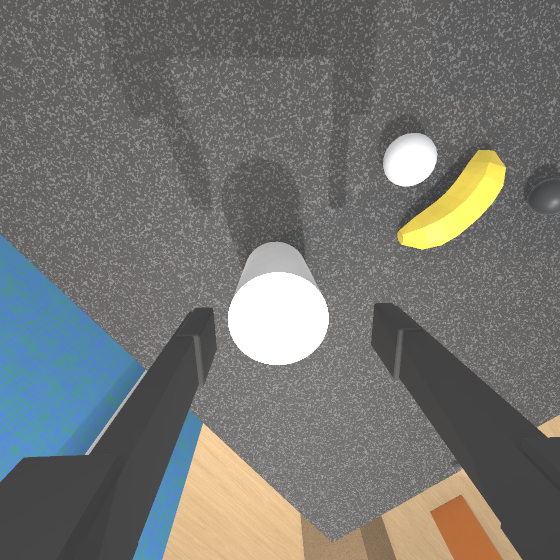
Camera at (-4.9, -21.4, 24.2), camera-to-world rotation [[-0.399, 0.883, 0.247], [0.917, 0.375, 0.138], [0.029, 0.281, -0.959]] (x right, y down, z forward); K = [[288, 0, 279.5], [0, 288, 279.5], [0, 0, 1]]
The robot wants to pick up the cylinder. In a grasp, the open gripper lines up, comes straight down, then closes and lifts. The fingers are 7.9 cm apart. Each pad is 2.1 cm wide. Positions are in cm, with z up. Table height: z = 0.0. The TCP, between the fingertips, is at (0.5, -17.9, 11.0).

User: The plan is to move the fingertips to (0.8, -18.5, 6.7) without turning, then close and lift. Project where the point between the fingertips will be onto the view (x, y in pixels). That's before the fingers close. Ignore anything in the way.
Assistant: (278, 298)

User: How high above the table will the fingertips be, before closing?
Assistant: 6.7 cm

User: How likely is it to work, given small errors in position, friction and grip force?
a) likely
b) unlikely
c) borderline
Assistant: a

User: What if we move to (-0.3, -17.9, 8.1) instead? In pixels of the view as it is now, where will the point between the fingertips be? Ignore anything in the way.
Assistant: (296, 293)

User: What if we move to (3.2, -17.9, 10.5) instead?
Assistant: (273, 363)

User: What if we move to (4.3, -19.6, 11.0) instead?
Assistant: (233, 376)

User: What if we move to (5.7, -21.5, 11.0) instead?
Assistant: (191, 385)
